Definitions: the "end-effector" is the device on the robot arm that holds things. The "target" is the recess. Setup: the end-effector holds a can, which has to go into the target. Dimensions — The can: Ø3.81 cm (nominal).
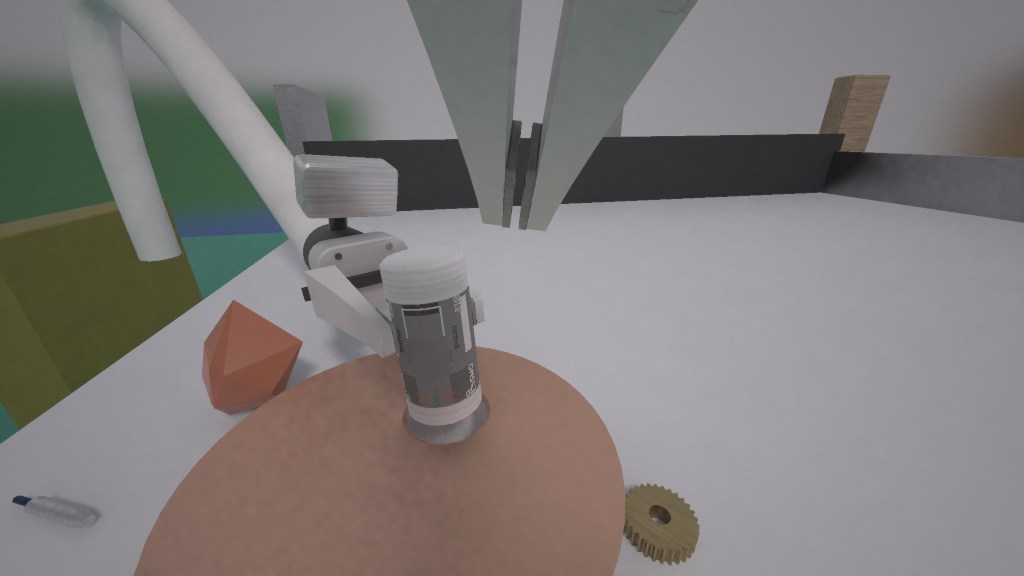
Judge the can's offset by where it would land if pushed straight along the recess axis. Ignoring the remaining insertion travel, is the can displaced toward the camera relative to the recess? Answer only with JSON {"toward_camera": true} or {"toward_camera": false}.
{"toward_camera": false}
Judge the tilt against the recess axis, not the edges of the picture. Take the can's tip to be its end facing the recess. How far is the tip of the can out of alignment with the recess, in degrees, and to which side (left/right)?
3 degrees, right
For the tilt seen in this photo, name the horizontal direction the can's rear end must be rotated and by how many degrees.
Right, 3°
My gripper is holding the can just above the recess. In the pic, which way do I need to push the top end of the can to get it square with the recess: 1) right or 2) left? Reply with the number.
1
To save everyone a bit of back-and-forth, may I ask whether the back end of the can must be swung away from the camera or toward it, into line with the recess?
Toward
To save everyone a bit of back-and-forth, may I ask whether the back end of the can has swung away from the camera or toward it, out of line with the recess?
Away
